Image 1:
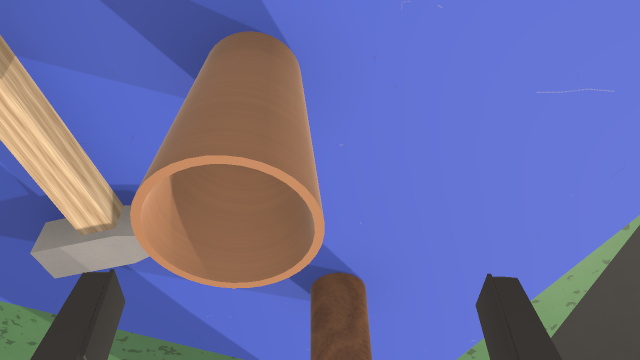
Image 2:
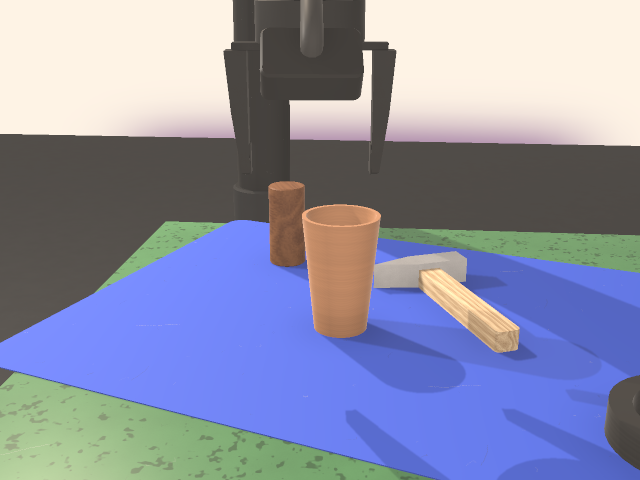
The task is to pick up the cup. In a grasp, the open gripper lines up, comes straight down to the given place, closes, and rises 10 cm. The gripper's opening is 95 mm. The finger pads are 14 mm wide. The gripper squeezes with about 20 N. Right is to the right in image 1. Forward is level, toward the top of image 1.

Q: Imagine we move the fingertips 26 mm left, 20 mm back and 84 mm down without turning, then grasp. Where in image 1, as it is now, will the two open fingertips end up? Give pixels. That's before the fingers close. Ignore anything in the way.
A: (123, 148) and (359, 152)

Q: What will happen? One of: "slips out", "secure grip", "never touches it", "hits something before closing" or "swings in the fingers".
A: secure grip

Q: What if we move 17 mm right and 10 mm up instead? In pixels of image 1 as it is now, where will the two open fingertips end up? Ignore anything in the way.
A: (176, 318) and (556, 321)

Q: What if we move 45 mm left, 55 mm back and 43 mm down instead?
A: (68, 284) and (313, 286)
